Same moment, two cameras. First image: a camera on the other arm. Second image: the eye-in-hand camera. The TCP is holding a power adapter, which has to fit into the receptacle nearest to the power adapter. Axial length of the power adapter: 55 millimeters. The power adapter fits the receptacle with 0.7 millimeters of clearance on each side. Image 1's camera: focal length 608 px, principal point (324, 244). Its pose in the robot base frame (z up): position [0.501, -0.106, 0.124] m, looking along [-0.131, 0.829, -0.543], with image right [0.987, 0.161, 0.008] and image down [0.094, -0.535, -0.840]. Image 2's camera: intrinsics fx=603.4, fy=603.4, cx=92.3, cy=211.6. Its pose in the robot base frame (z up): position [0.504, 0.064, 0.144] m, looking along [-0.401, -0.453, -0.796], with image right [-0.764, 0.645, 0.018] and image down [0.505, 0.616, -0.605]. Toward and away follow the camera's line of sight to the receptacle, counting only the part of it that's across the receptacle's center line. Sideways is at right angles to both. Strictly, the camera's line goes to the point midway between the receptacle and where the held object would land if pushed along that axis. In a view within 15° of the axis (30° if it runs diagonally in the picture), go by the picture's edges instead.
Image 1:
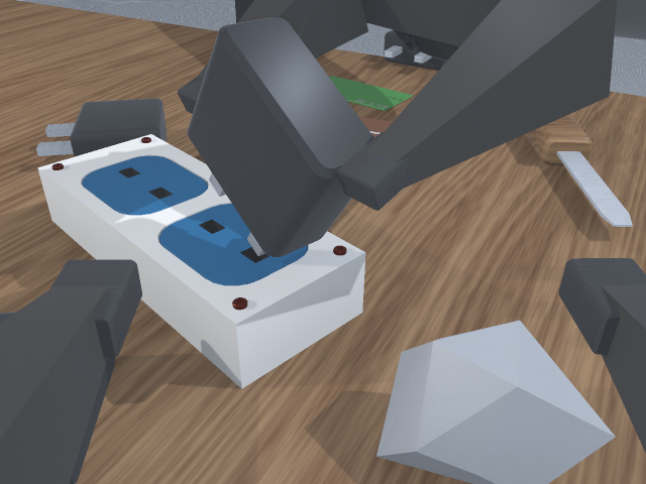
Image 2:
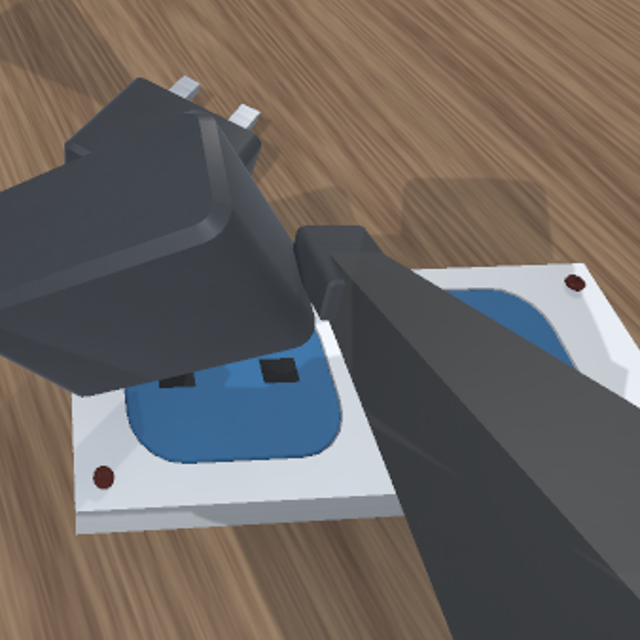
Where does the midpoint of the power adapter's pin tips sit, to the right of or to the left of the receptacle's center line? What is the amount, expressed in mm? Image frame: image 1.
2 mm right

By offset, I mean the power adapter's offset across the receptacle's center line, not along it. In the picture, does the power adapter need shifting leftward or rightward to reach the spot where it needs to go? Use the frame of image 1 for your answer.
It needs shifting leftward.

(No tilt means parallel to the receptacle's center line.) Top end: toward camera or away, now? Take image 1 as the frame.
toward

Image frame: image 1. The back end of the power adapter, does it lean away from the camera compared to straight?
No

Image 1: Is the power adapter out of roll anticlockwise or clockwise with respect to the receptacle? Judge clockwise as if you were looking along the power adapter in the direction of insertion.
clockwise

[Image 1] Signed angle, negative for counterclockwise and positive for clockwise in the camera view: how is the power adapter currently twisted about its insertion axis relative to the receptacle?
2.2°

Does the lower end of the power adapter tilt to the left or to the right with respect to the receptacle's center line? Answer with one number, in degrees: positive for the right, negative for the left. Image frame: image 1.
-17.5

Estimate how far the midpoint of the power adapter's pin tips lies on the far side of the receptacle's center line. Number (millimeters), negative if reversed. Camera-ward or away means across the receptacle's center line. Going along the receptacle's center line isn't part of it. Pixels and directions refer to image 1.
-3
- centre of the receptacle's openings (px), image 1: (232, 239)
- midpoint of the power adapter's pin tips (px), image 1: (238, 216)
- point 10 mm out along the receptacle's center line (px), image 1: (230, 211)
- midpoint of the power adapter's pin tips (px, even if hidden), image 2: (217, 352)
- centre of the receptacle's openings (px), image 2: (227, 372)
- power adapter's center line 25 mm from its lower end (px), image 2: (159, 303)
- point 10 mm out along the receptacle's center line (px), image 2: (237, 352)
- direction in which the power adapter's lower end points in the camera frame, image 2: [0.53, 0.49, 0.69]
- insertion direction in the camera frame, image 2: [-0.02, 0.60, 0.80]
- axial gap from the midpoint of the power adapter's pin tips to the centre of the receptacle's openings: 10 mm
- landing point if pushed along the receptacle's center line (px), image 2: (208, 373)
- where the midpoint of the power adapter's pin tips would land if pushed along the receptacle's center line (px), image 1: (240, 245)

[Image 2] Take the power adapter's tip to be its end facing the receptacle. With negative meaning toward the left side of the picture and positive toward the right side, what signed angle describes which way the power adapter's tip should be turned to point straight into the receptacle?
-27.2°

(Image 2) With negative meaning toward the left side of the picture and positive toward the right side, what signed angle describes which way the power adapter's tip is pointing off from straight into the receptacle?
+27.2°
